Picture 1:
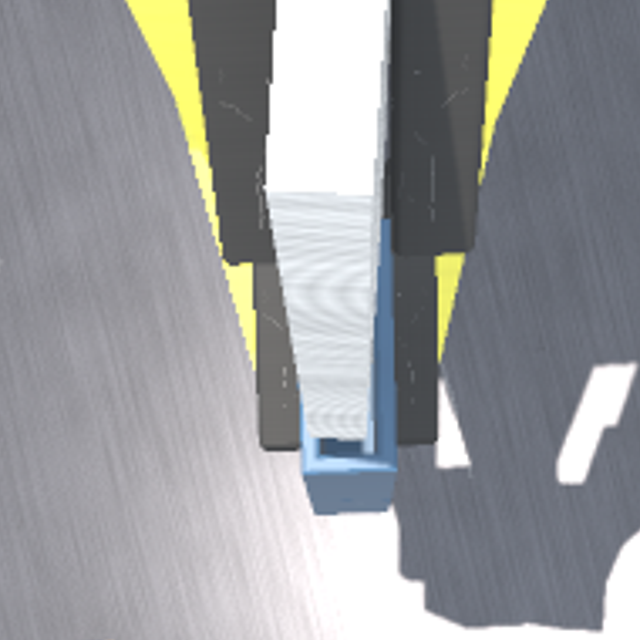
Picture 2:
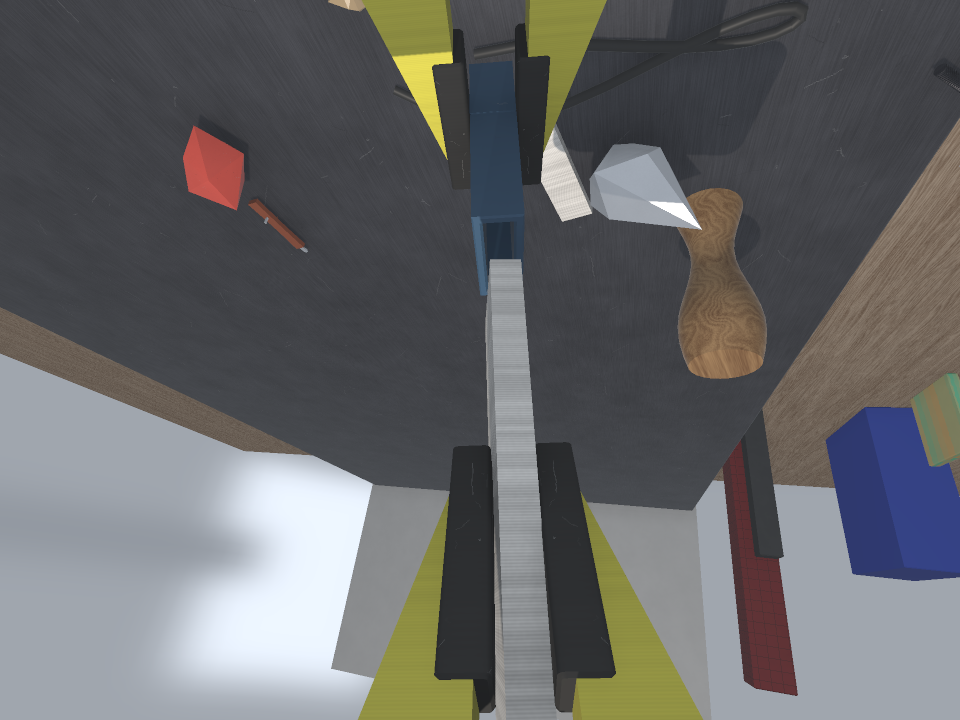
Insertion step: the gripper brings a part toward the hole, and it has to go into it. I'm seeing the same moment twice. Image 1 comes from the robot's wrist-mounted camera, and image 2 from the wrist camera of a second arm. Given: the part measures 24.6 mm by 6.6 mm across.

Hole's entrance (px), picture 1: (345, 347)
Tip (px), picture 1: (344, 329)
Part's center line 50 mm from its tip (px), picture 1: (339, 172)
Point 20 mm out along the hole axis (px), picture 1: (344, 309)
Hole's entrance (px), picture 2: (499, 260)
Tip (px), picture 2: (501, 294)
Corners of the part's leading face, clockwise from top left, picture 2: (489, 258), (521, 258), (510, 323), (485, 323)
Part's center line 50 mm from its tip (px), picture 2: (512, 516)
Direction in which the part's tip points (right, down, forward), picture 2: [-0.02, -0.87, 0.48]
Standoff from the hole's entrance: 9.9 mm
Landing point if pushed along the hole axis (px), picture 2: (499, 260)
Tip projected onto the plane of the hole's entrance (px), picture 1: (345, 346)

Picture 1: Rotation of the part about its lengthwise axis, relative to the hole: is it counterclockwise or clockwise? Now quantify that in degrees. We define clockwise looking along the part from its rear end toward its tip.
Clockwise, 6 deg

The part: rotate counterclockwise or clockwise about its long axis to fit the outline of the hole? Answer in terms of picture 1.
Counterclockwise

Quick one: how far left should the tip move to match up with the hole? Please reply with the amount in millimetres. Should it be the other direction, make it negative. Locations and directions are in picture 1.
0.0

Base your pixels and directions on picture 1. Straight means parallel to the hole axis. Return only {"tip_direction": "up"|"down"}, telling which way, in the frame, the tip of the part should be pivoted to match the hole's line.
{"tip_direction": "up"}

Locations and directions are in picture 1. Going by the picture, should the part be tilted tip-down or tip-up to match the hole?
tip-up

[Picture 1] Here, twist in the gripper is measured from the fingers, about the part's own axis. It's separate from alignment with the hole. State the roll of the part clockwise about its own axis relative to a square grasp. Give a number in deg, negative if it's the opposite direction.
6

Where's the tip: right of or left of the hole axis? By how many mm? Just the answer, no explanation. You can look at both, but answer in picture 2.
0.0 mm
